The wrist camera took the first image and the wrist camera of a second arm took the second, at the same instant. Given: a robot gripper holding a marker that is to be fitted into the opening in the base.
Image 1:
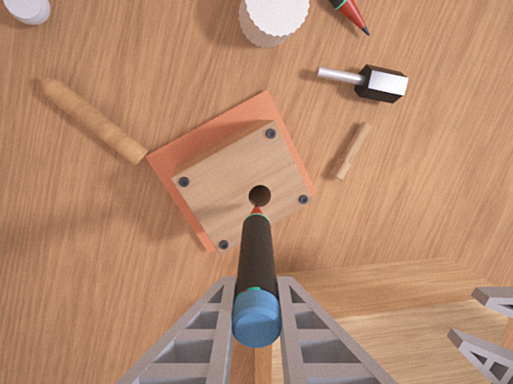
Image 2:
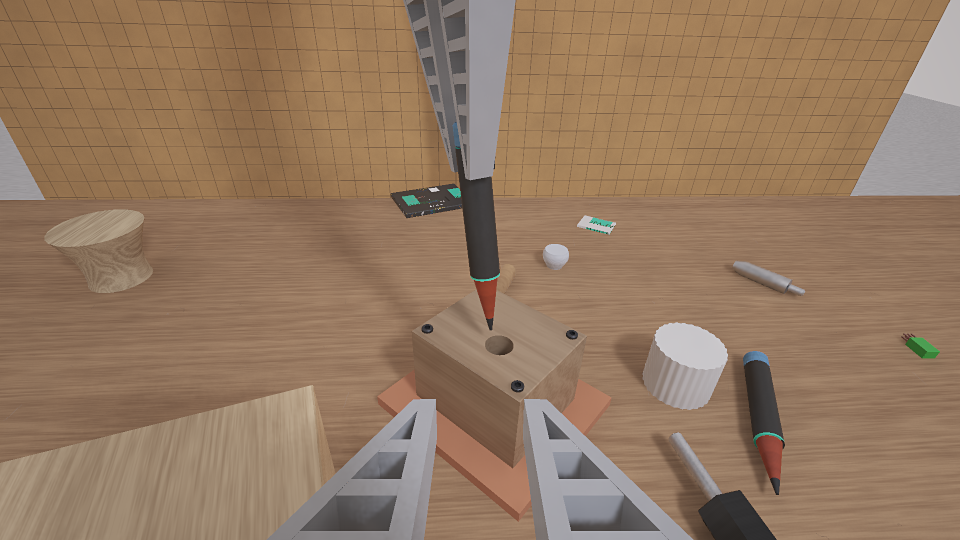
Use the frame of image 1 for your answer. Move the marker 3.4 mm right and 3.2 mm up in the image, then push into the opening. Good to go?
No. Tilt the marker's back end 11° right and 3° up in the image, pivoting on its leading end. Then make that move, and guide it straight in.

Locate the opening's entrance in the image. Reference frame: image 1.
[259, 196]

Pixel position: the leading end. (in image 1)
[256, 205]

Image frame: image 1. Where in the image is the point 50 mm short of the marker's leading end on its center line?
[256, 248]

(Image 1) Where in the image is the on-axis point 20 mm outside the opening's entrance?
[267, 205]

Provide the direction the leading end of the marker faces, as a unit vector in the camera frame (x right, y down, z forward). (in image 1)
[0.00, -0.31, 0.95]

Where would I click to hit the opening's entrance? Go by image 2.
[499, 345]

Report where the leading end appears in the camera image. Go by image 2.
[490, 329]

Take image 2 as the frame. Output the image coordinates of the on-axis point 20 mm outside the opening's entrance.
[501, 311]

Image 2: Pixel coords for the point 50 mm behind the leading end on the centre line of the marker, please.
[480, 229]

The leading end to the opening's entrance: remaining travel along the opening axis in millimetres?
7.7 mm

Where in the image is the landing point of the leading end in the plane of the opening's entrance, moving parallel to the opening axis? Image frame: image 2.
[490, 342]

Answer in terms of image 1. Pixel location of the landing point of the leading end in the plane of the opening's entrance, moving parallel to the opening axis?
[254, 201]
